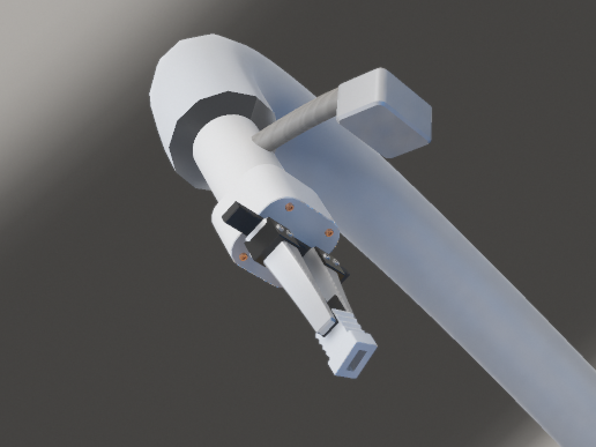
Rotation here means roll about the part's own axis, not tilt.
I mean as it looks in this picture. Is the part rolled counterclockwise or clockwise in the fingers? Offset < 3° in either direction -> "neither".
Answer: Counterclockwise
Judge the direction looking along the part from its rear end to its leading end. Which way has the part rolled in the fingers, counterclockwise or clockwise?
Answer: Clockwise
